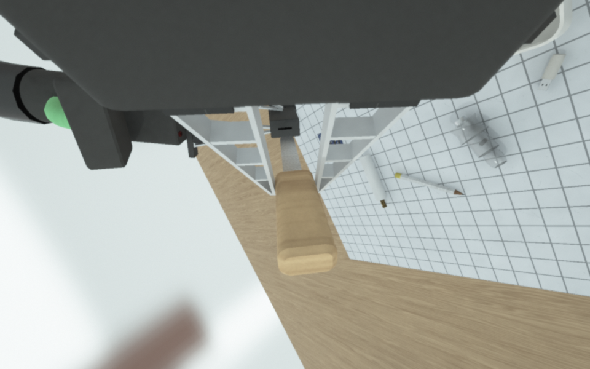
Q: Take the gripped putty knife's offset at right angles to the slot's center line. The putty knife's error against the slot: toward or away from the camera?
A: Away
